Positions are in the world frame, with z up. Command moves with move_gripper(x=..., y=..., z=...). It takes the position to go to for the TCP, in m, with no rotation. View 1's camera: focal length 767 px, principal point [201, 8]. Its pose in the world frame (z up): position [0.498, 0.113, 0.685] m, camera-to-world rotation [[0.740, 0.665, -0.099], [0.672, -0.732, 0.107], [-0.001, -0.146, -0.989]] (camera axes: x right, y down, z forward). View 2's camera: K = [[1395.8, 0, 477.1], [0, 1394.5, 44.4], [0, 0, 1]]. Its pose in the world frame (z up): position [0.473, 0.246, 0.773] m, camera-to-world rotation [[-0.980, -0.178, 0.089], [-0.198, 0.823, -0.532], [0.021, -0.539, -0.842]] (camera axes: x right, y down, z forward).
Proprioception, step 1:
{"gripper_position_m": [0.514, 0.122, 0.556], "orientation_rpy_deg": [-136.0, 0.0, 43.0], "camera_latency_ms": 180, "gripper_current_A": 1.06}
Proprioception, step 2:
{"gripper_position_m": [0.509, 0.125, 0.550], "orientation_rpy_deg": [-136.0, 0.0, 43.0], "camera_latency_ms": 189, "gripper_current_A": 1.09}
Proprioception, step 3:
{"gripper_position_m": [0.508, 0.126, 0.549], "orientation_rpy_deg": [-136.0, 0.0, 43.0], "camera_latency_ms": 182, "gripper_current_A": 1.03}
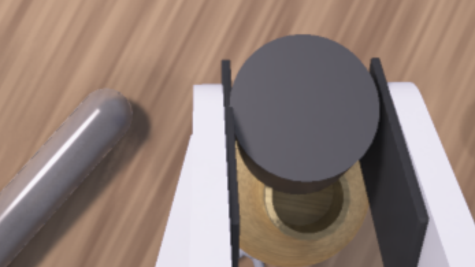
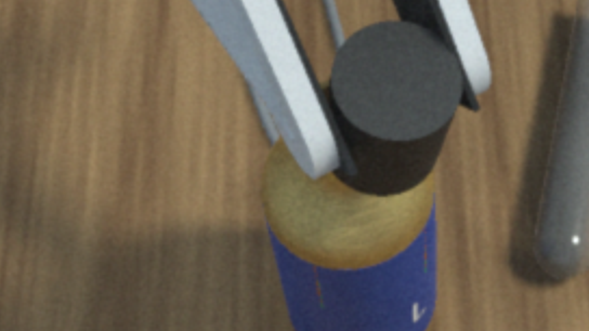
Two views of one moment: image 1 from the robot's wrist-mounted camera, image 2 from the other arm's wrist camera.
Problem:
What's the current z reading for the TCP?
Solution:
0.549 m
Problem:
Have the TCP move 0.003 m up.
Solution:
move_gripper(x=0.508, y=0.126, z=0.552)
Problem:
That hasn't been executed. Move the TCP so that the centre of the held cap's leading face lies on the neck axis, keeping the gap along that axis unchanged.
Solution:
move_gripper(x=0.518, y=0.119, z=0.549)
